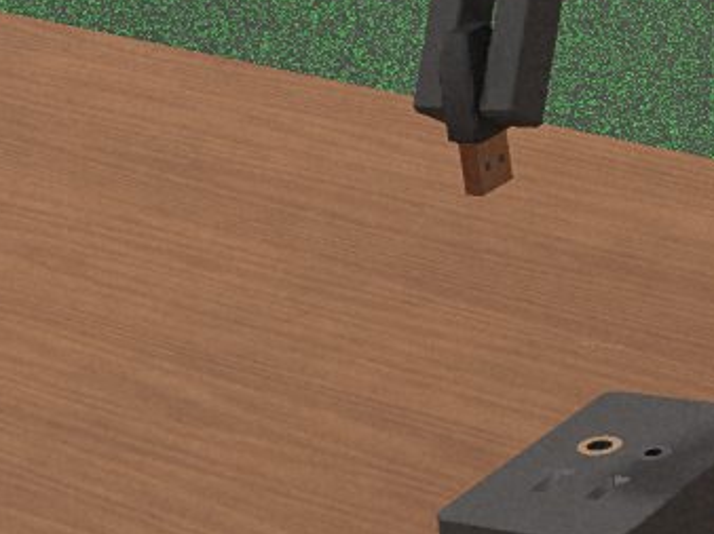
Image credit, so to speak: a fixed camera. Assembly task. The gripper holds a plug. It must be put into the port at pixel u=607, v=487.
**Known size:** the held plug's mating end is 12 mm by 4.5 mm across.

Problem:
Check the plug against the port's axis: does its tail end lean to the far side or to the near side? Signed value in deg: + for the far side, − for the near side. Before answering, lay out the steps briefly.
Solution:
If it were straight, the plug would be seen about 73° from end-on
It's seen about 73° from end-on
Its tail end leans 73 - 73 = 0°
Answer: 0
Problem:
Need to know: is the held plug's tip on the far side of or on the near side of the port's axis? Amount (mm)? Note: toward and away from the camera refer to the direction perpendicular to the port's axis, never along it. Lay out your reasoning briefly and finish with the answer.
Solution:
Tip at x=489, y=187, port at x=607, y=487
Gap along the axis ≈ 71.4 mm
Pushed straight in, it lands at x=533, y=490
Its miss has a component of 7.3 px to the far side
Scale that way ≈ 1.82 px/mm
Offset = 7.3 / 1.82 = 4.0 mm
Answer: far side, 4.0 mm
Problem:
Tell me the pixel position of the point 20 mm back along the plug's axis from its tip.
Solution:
x=476, y=97
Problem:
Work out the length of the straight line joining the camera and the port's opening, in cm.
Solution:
59.5 cm
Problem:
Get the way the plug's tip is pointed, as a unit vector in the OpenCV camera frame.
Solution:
[0.15, 0.92, 0.35]
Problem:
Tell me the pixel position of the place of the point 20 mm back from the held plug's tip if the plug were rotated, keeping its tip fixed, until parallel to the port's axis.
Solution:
x=476, y=97
